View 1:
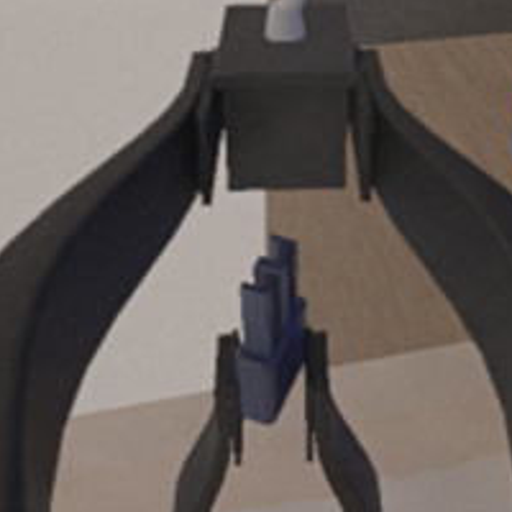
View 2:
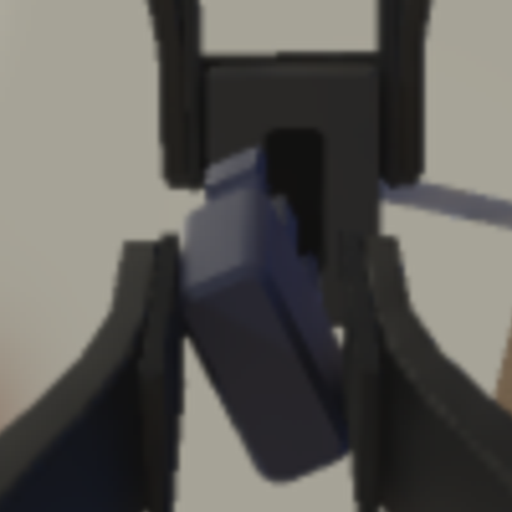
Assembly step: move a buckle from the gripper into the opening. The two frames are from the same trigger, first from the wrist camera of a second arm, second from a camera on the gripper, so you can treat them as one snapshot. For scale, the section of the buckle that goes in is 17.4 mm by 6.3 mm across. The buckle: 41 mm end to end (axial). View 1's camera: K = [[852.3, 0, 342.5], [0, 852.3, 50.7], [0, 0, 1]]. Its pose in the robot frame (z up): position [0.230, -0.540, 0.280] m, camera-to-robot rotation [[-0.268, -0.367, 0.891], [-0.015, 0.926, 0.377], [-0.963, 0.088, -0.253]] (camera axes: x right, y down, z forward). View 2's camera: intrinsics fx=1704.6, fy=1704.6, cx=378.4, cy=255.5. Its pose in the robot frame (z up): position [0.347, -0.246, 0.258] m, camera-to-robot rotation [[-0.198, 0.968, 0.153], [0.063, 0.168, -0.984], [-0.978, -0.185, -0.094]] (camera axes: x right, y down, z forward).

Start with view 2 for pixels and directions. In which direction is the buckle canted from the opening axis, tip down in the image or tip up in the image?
Up
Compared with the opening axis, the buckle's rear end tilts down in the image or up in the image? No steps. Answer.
Down
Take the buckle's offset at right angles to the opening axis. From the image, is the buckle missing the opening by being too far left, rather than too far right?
Yes
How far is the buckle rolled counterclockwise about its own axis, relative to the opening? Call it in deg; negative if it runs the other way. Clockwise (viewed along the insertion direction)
+24
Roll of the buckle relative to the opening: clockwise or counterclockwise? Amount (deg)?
Counterclockwise, 24 degrees
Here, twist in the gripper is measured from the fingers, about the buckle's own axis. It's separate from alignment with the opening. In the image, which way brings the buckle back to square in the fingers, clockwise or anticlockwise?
clockwise
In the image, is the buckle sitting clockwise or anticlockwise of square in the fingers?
anticlockwise
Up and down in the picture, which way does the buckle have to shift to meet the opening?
Down
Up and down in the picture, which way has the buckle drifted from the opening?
Up
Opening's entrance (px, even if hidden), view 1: (287, 147)
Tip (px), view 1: (269, 263)
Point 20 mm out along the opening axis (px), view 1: (288, 233)
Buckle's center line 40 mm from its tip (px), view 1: (273, 381)
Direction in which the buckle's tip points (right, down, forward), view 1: [0.03, -0.83, -0.56]
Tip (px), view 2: (263, 217)
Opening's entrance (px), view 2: (295, 203)
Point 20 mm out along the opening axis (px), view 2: (298, 228)
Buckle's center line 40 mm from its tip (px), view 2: (264, 375)
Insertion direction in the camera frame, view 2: [-0.07, -0.17, 0.98]
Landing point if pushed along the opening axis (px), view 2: (263, 187)
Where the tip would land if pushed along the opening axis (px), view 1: (266, 153)
